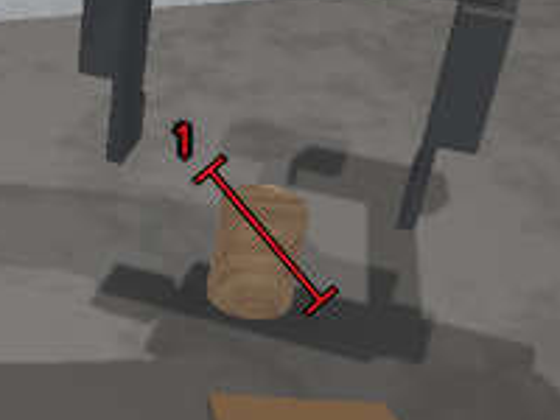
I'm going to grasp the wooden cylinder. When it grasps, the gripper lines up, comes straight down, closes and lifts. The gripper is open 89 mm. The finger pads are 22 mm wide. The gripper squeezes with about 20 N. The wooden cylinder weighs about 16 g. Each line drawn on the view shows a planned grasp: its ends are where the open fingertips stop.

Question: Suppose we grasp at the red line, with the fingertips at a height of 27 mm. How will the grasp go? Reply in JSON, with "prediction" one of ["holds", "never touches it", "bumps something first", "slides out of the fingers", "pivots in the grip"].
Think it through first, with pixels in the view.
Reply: Open fingertips: [209, 169] and [320, 300]
Way in: clear.
The fingers overlap it by 10 mm from their tips.
Width at the pads: 29 mm
Once gripped, the pads press on it head-on.
Weight: about 16 g
Center of mass: [256, 251], 1 mm horizontally from the middle of where it's gripped
The pads can hold that.
Answer: {"prediction": "holds"}
